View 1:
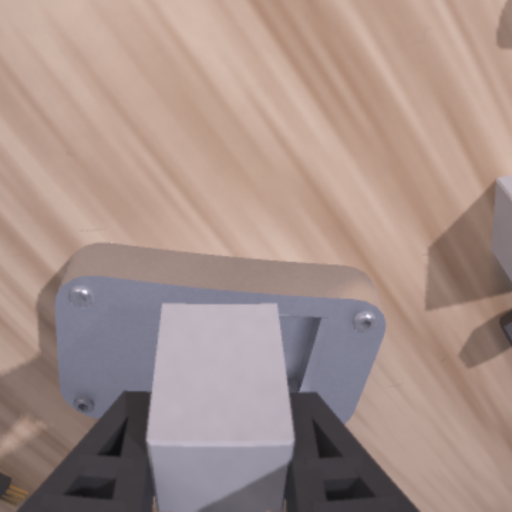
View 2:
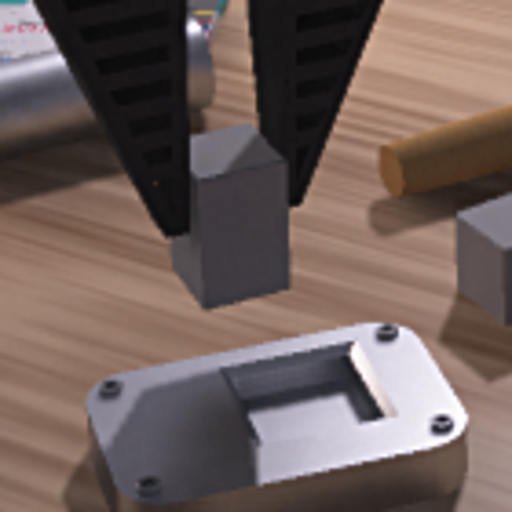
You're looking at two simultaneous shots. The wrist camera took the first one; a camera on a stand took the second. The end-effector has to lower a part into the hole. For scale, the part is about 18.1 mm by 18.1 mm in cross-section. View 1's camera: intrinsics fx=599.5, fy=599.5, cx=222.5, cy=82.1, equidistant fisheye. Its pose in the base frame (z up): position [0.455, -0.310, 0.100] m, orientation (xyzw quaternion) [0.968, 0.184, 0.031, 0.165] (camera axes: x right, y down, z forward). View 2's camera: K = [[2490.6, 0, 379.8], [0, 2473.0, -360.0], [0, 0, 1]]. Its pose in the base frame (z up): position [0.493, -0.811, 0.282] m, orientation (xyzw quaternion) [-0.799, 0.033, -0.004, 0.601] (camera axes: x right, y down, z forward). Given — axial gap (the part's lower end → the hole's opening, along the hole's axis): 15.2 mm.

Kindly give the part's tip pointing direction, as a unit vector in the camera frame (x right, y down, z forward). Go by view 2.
[0.03, 0.96, 0.27]

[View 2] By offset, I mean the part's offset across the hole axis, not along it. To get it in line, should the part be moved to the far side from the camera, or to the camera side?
To the camera side, 16.9 mm.

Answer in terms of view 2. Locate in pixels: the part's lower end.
(231, 280)

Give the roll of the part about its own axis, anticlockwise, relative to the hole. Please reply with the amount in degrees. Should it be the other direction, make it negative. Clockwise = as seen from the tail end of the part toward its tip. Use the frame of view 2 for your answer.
7

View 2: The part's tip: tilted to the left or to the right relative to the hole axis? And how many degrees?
0°

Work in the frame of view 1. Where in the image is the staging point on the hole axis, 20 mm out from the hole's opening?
(257, 437)

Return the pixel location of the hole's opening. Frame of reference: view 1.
(253, 362)

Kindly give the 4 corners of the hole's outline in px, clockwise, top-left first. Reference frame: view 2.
(230, 370), (349, 346), (387, 412), (263, 439)

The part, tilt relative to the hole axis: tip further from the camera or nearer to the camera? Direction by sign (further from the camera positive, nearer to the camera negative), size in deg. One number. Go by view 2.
0

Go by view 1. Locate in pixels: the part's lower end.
(219, 342)

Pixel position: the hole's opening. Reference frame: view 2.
(308, 391)

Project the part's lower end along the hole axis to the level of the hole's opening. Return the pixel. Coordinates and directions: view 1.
(220, 287)

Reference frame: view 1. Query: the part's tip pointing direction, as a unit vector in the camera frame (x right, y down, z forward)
[-0.01, -0.33, 0.94]

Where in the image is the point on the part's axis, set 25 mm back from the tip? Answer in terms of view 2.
(225, 165)

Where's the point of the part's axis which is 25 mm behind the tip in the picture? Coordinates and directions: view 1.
(220, 463)

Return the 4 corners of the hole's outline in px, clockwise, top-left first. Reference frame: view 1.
(201, 315), (322, 324), (299, 401), (190, 394)

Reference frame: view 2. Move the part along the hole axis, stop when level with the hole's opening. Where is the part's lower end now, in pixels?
(234, 348)

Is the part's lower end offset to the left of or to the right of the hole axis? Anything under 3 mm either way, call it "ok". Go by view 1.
left

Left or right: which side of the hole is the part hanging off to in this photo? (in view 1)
left
